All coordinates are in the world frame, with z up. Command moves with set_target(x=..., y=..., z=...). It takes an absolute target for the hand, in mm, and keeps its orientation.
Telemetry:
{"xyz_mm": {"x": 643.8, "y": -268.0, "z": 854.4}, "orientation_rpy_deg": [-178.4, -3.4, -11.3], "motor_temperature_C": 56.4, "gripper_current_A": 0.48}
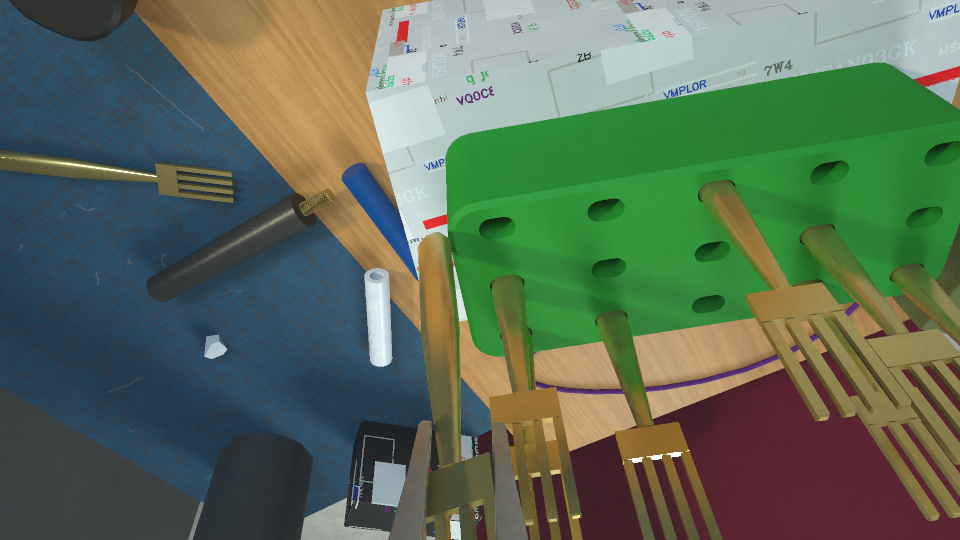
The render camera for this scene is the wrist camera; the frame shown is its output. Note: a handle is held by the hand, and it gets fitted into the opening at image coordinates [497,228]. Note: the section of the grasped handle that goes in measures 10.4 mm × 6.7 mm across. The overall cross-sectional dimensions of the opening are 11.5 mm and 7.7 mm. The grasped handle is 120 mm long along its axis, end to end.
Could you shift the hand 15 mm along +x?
set_target(x=658.8, y=-268.0, z=854.4)
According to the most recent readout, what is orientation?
[-178.4, -3.4, -11.3]
